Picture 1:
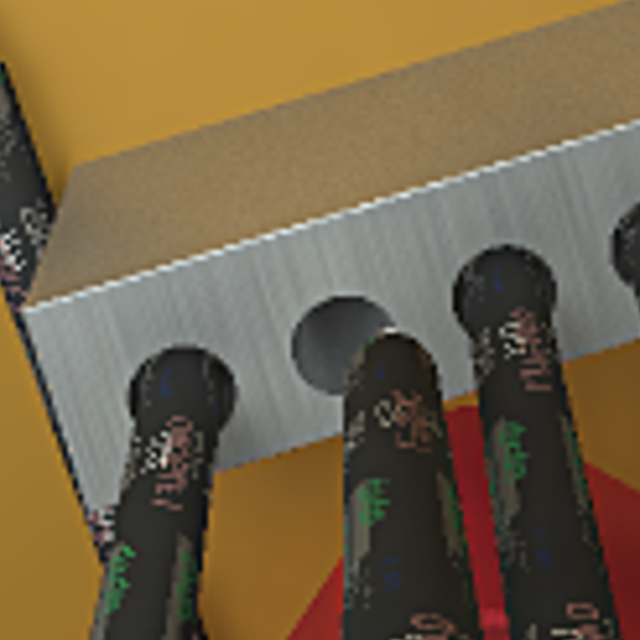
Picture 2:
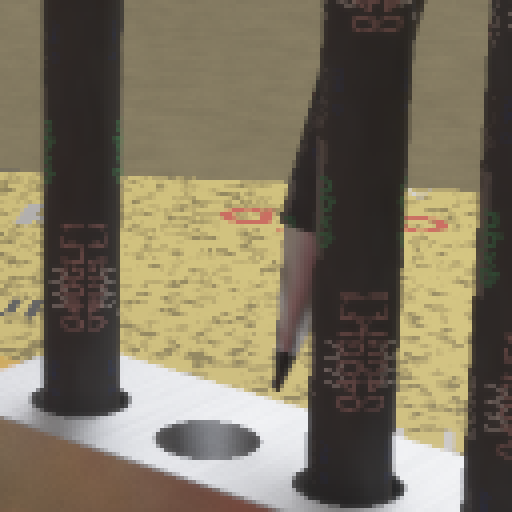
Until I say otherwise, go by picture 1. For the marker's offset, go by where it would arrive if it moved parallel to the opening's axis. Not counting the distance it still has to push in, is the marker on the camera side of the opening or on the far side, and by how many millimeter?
On the camera side, 7.6 mm.

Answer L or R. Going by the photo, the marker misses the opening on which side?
R

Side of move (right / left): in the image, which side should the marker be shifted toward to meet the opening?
Left

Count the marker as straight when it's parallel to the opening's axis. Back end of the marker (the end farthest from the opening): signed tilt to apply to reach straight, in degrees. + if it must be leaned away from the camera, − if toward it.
17°

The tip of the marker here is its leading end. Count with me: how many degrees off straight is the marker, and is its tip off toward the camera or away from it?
17 degrees, away from the camera.

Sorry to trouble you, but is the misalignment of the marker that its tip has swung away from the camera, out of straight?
Yes
